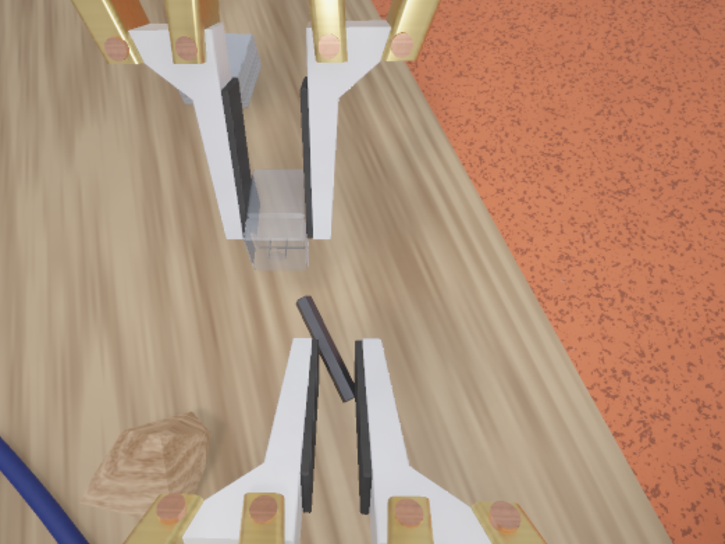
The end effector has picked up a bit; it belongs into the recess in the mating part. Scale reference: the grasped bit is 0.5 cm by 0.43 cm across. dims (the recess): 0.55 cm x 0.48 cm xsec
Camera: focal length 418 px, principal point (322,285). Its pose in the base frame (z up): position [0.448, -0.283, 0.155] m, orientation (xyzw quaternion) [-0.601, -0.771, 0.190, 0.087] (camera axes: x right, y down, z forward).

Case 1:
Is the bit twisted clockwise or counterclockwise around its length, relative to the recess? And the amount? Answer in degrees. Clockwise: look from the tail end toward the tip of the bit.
Can't tell exactly from this view: probably between 31.0° clockwise and 5.0° counterclockwise. I'd look again from closer, or from another side.
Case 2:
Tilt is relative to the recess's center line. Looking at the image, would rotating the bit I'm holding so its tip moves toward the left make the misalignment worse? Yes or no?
Yes
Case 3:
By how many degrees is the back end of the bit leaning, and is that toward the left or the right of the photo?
28.0°, toward the right.
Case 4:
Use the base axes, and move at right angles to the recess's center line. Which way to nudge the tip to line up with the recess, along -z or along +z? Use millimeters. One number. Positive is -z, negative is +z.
-4.9
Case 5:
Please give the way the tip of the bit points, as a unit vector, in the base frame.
[-0.75, -0.64, 0.15]
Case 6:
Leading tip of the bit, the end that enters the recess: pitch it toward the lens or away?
Away
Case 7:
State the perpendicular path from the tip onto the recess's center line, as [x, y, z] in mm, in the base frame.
[1.5, -6.9, 4.9]
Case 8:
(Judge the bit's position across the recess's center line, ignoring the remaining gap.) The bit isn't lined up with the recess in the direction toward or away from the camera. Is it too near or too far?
Too far
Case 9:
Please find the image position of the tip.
(302,298)
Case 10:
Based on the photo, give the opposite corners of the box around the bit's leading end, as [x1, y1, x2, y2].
[295, 294, 310, 302]
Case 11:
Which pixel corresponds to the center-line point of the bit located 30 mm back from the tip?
(351,399)
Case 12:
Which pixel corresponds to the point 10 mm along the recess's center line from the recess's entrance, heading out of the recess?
(274,288)
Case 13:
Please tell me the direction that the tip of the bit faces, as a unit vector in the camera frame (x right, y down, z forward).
[-0.44, -0.86, 0.26]
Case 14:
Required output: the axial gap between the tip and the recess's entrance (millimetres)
11.1 mm
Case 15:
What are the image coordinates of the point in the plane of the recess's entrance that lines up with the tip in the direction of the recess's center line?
(304,264)
